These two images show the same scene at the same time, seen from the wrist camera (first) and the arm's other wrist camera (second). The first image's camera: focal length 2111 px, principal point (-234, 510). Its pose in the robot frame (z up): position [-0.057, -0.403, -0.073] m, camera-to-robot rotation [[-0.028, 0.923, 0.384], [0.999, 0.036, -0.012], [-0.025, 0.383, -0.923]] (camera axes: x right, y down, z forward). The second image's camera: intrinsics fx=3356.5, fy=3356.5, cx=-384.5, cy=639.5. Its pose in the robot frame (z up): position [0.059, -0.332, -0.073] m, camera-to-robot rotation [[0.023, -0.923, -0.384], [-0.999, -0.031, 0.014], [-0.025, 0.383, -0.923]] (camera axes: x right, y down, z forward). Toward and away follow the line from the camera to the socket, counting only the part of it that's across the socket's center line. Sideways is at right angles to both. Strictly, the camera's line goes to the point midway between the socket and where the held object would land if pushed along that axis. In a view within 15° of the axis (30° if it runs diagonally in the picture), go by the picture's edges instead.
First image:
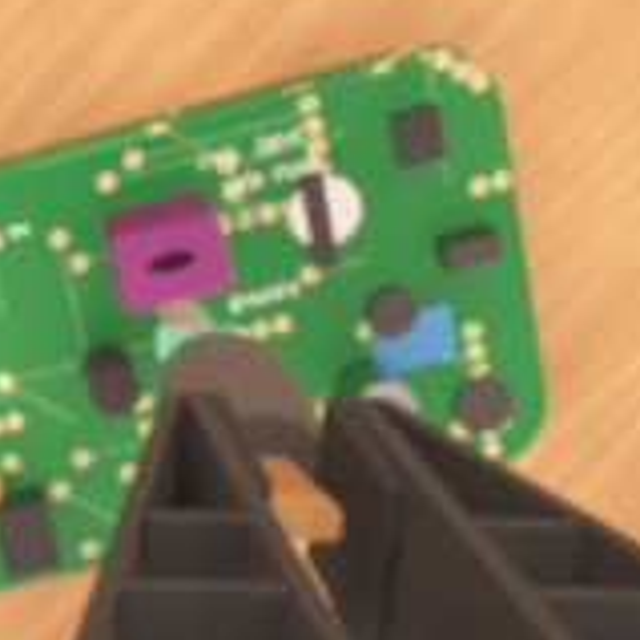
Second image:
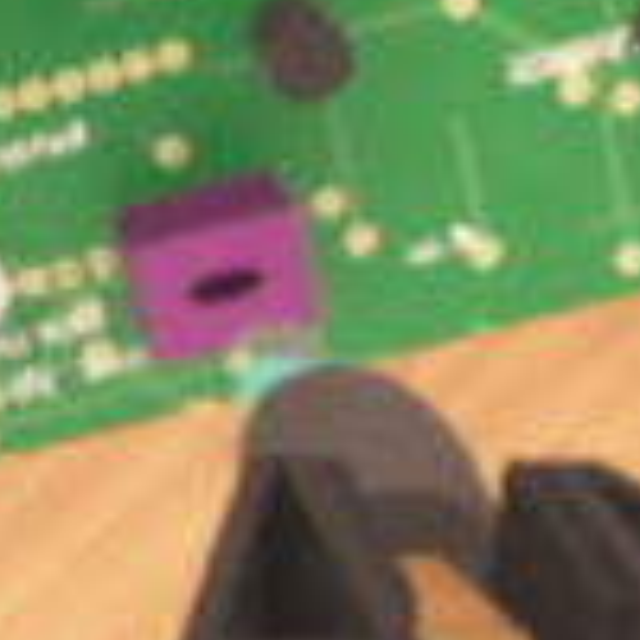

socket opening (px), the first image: (172, 263)
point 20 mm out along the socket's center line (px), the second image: (276, 387)
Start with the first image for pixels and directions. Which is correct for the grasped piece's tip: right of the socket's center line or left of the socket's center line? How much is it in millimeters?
left, 1 mm
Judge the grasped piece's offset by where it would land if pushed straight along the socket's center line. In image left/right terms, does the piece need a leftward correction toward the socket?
No
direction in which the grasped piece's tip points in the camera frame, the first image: [0.02, -0.39, 0.92]
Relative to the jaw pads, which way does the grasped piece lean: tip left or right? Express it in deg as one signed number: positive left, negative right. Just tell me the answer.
0
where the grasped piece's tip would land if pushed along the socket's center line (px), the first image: (160, 271)
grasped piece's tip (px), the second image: (277, 336)
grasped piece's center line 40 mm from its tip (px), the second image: (404, 577)
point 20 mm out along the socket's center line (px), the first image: (205, 324)
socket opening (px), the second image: (226, 287)
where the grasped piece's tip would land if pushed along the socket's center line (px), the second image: (245, 274)
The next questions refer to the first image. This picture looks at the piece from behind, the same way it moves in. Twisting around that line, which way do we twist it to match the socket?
Counterclockwise.
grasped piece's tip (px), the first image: (180, 309)
